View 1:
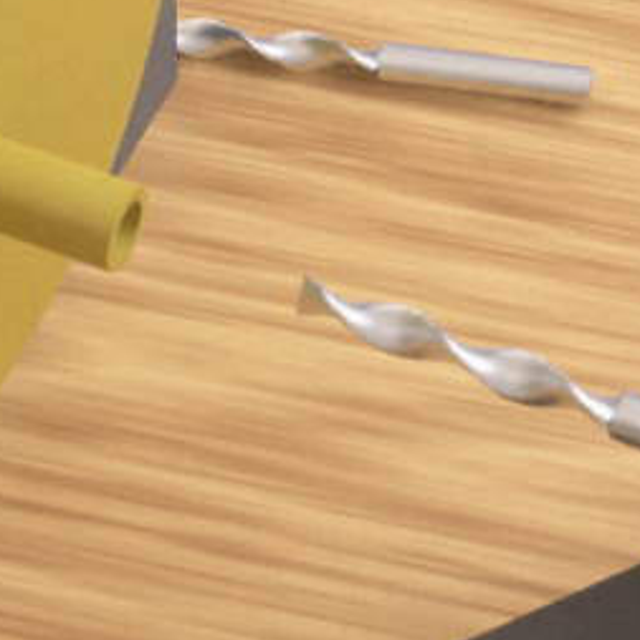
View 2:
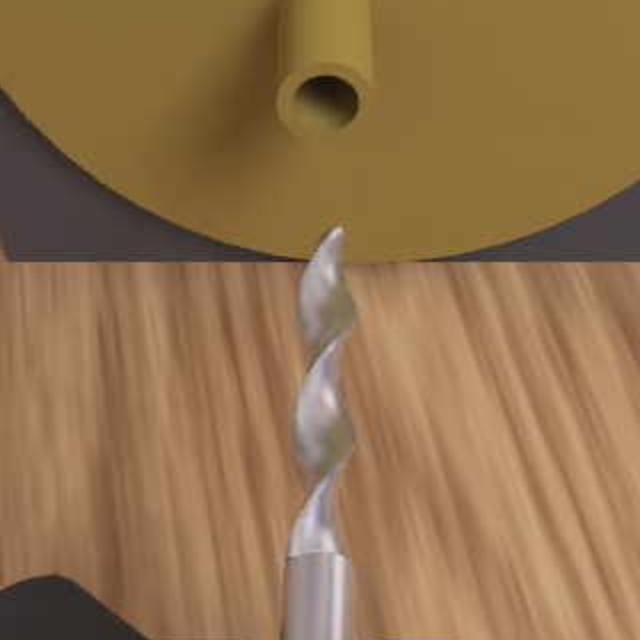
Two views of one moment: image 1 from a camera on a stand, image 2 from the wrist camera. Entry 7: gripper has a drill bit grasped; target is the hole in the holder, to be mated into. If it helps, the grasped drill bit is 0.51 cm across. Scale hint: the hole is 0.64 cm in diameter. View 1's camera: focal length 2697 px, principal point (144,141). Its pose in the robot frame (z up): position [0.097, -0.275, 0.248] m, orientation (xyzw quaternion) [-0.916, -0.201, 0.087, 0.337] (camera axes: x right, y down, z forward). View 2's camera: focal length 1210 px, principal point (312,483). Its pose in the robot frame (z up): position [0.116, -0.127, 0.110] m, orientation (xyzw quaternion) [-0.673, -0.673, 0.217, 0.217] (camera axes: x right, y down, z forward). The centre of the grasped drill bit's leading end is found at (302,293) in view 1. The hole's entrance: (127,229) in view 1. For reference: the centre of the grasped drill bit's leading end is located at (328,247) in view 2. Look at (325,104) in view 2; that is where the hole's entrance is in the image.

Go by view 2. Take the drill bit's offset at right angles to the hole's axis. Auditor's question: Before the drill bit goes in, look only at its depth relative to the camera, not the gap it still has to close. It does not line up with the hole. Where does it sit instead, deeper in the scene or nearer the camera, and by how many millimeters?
Deeper in the scene, 1 mm
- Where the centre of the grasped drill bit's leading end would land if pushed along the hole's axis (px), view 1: (128,232)
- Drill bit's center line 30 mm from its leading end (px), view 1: (592,404)
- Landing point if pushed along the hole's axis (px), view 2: (327,109)
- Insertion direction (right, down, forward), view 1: [-0.90, -0.31, 0.29]
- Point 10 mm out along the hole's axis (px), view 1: (219,262)
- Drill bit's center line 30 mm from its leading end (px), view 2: (320,539)
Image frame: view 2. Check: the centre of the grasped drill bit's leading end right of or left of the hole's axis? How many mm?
0 mm
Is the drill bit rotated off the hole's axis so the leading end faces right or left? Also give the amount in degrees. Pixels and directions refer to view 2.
Right, 2°
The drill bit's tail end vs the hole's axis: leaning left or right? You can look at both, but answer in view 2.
Left
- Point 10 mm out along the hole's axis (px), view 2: (326,173)
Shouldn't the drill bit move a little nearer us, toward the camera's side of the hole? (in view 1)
Yes
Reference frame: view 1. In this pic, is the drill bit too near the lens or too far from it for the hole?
Too far
